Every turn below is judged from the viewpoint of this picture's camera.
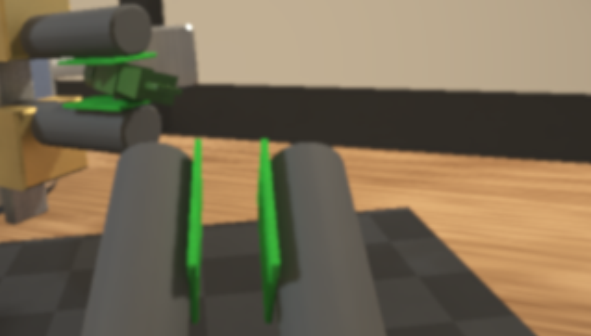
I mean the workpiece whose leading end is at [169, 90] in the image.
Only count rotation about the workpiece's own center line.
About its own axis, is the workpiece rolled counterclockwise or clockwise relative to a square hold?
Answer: clockwise
